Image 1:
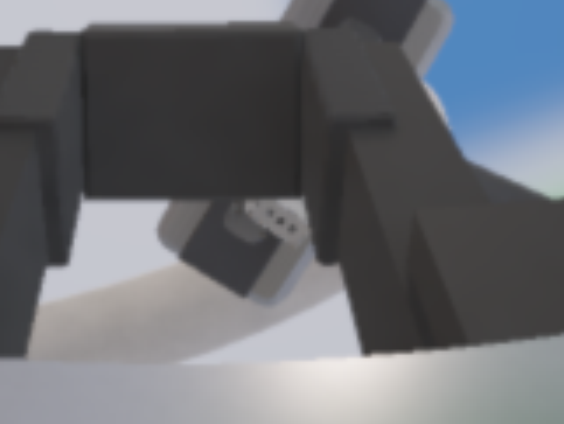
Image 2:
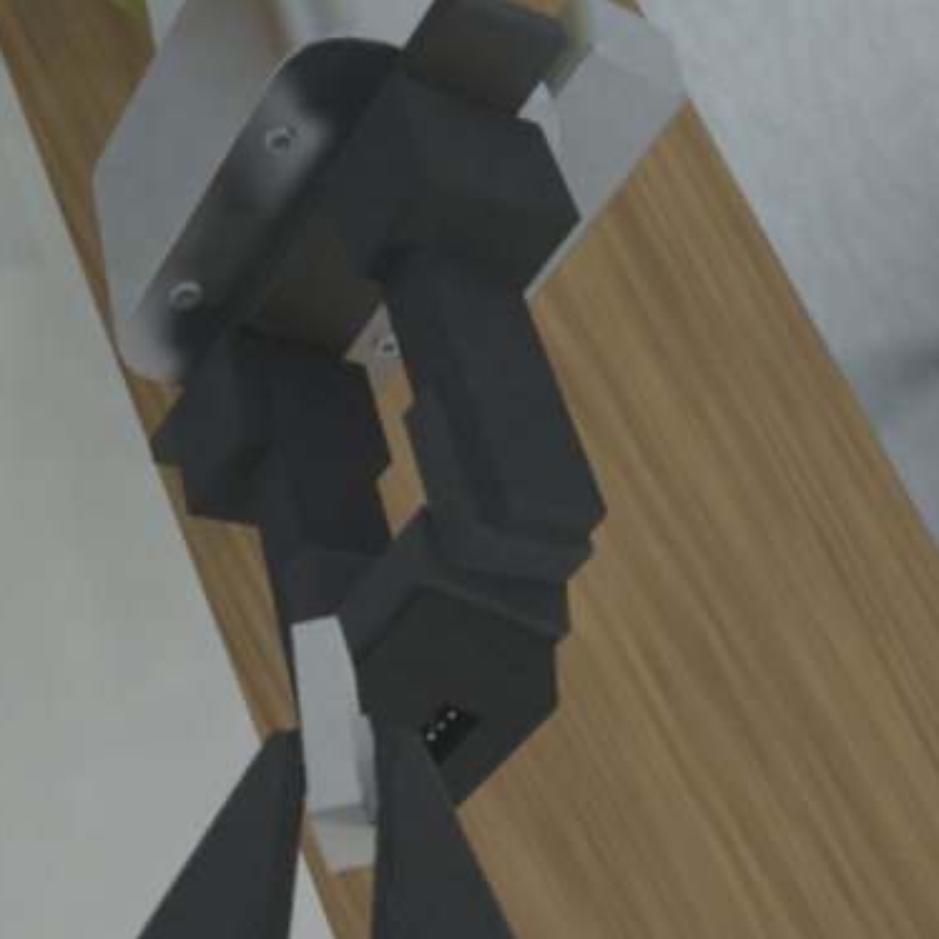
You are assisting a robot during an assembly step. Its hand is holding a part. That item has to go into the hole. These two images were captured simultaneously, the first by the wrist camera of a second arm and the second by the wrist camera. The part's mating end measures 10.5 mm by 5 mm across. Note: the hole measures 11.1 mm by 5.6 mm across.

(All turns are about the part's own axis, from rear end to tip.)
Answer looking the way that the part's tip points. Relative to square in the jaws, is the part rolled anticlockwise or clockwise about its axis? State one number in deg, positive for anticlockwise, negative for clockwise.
8
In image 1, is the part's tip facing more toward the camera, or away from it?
Toward
